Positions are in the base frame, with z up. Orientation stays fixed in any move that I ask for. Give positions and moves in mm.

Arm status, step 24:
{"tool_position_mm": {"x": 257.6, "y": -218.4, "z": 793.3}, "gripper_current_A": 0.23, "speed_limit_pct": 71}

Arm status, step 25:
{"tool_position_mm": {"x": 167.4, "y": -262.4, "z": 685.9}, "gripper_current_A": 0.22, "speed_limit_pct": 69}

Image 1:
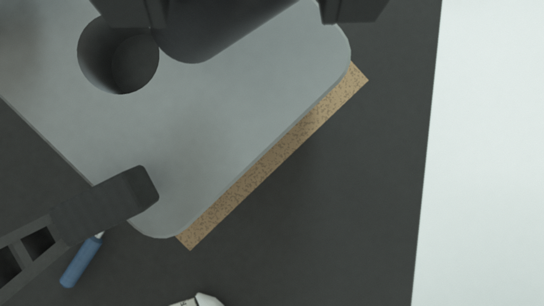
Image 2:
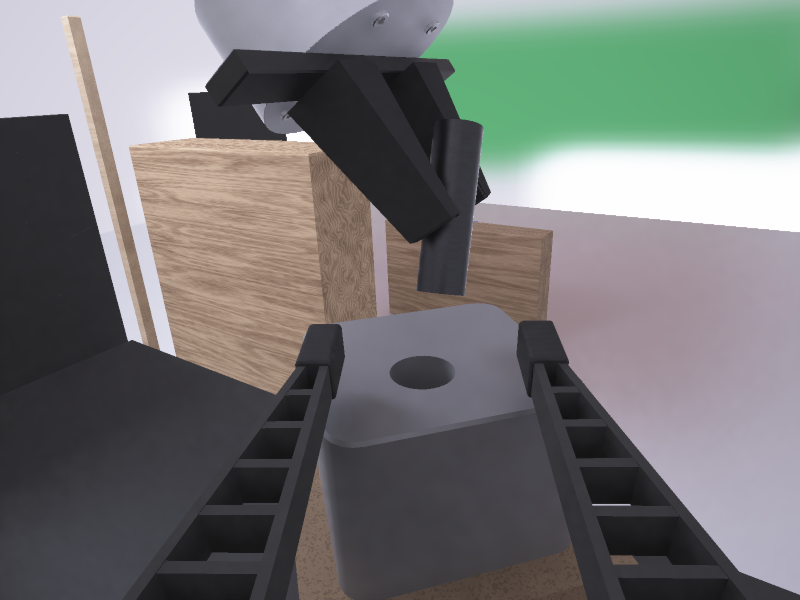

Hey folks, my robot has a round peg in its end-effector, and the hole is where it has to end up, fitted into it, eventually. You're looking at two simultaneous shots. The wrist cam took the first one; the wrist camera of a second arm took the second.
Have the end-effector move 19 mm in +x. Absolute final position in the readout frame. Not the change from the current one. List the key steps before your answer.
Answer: Now at {"x": 167.4, "y": -262.4, "z": 685.9}
Move by {"x": 19.0, "y": 0.0, "z": 0.0}
x: 167.4 + 19.0 = 186.4
y: -262.4 + 0.0 = -262.4
z: 685.9 + 0.0 = 685.9
Answer: {"x": 186.4, "y": -262.4, "z": 685.9}

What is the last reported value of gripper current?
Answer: 0.22 A
